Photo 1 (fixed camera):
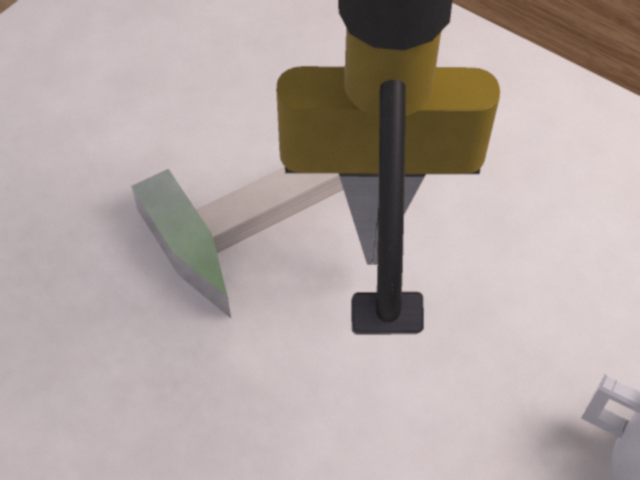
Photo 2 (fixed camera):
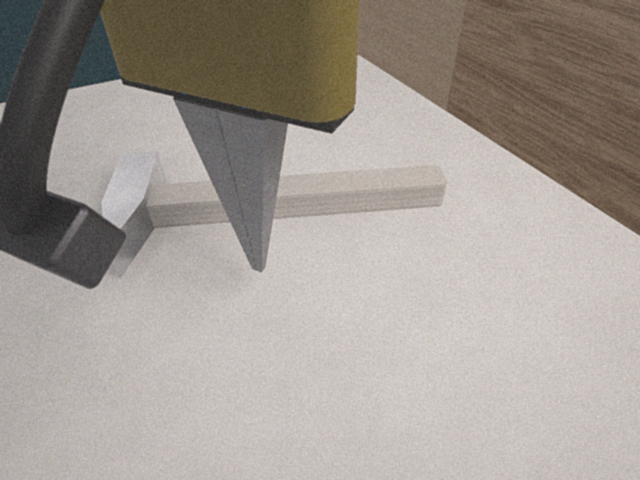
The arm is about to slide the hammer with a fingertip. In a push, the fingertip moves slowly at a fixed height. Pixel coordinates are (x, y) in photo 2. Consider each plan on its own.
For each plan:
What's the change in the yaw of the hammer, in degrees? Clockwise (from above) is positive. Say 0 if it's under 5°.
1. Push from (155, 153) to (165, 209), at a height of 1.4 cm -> 21
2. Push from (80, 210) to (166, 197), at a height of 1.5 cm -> 0
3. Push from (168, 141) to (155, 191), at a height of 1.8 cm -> 0
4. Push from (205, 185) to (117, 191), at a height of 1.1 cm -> -34
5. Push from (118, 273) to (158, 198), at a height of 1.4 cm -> 0
